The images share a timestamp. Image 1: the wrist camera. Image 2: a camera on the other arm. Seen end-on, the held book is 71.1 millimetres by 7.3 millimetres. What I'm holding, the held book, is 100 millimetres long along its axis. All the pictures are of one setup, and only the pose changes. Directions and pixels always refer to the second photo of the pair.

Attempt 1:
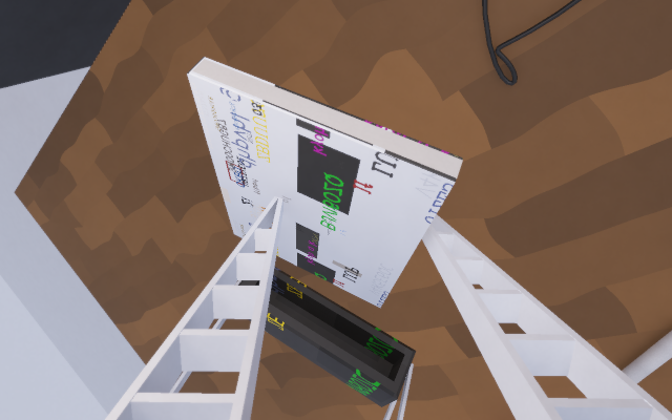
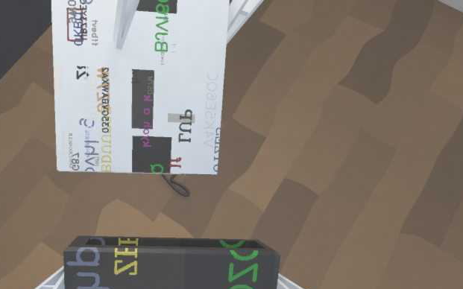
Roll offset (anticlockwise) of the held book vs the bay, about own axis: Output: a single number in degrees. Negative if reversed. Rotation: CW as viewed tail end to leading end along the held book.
+4
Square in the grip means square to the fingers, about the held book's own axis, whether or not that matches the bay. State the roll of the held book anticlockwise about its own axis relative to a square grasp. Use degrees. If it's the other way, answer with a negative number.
-26
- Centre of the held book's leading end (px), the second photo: x=138, y=173
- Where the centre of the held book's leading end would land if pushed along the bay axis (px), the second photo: x=137, y=236

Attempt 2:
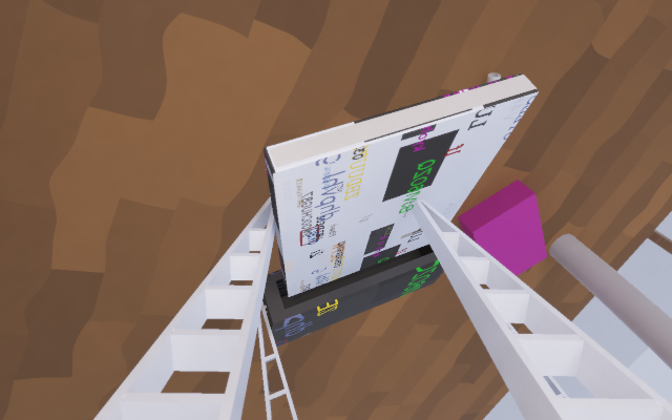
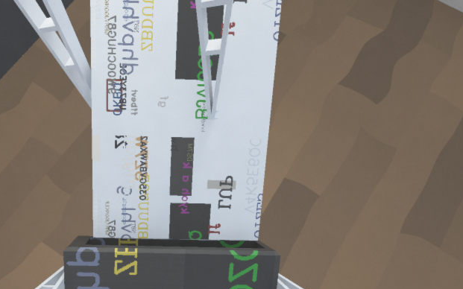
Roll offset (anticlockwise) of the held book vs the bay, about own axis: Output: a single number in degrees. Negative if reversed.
0
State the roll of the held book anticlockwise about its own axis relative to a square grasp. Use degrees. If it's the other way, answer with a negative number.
+21
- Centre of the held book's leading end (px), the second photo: x=175, y=237
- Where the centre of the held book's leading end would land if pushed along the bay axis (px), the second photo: x=175, y=242

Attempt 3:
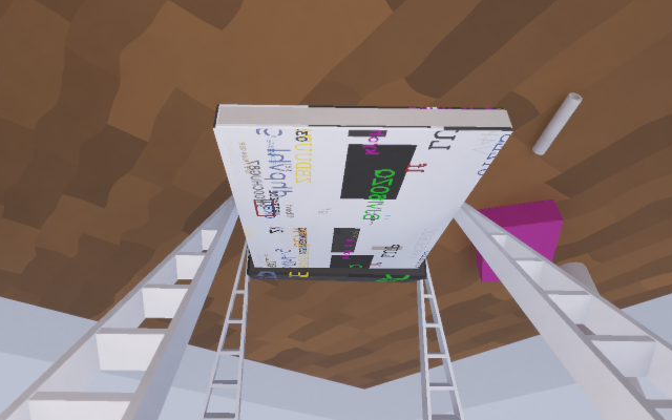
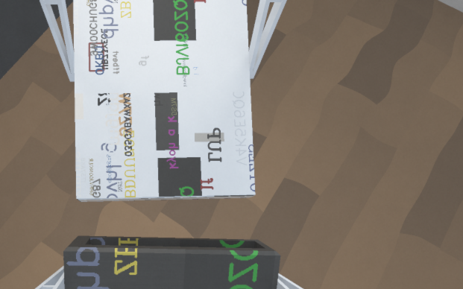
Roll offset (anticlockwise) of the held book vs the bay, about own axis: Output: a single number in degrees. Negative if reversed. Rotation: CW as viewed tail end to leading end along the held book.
+1
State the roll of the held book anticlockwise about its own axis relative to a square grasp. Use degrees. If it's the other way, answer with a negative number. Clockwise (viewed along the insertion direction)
+1
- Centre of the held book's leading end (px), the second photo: x=165, y=198
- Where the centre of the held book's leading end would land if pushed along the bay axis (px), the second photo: x=164, y=246
